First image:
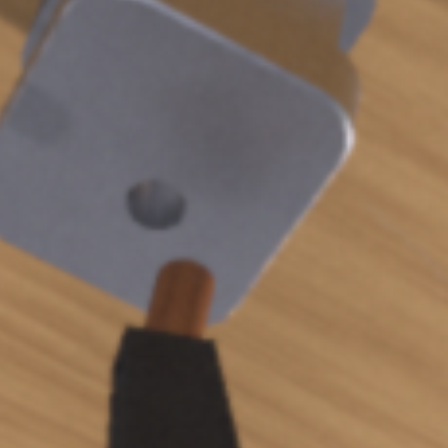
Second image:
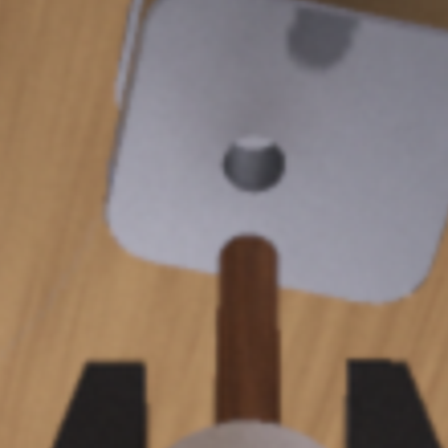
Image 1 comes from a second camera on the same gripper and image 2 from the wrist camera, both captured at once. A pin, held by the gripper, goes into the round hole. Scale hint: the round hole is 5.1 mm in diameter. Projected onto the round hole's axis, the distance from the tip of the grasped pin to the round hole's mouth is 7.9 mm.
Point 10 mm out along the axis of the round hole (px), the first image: x=134, y=279
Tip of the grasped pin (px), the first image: x=185, y=282
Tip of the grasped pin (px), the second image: x=248, y=259
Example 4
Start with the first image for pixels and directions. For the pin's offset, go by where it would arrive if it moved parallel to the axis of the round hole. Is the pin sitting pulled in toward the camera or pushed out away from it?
Pushed out away from the camera, 0.6 mm.
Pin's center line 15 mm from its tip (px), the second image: x=247, y=369
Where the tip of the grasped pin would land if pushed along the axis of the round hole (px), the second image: x=248, y=208
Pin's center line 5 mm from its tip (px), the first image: x=175, y=322
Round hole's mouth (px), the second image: x=254, y=164
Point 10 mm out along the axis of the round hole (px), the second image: x=254, y=229
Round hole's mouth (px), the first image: x=155, y=205
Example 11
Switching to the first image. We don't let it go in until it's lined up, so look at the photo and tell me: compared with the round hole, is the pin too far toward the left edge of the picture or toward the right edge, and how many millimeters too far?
Toward the right edge, 4.0 mm
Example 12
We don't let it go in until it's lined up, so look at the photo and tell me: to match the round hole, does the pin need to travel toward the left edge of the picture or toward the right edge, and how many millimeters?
Toward the left edge, 4.0 mm
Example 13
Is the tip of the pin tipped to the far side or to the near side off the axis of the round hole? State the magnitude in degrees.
0°
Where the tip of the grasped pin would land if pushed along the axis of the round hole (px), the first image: x=200, y=223
